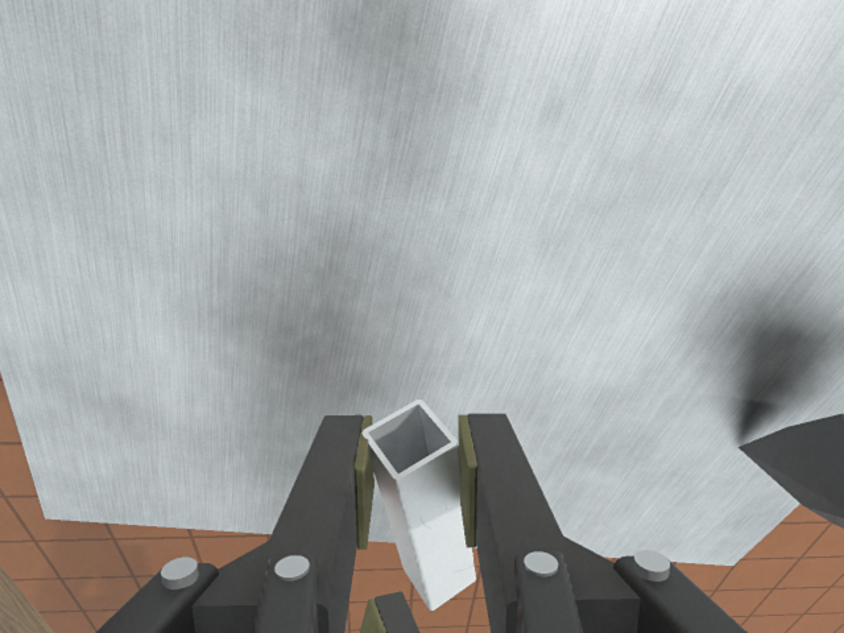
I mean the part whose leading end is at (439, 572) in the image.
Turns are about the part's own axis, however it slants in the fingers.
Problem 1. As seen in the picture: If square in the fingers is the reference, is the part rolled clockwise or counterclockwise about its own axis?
Counterclockwise
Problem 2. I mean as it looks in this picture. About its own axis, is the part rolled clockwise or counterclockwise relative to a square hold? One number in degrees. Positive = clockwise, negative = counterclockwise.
-31
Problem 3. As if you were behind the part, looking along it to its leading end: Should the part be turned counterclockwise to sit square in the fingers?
No
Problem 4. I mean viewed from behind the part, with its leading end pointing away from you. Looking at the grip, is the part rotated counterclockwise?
Yes
